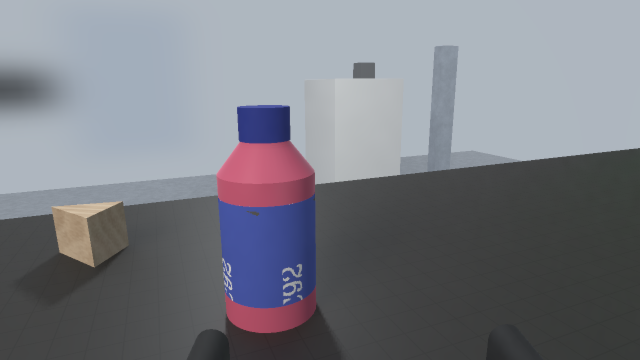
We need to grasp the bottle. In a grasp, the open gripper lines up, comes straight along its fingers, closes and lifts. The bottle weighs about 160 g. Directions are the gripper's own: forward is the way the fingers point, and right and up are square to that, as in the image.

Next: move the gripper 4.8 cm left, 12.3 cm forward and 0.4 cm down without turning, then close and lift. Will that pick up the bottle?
No

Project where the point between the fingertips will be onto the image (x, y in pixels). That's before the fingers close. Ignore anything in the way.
(245, 208)

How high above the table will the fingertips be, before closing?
6.5 cm

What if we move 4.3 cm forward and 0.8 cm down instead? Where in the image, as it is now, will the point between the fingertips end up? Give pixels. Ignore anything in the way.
(344, 288)

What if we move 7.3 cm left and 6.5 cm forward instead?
(157, 244)

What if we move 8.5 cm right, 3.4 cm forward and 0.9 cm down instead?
(601, 299)

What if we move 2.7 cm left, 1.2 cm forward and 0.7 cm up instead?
(252, 297)

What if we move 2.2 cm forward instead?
(350, 299)

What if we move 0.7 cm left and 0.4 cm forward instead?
(329, 337)
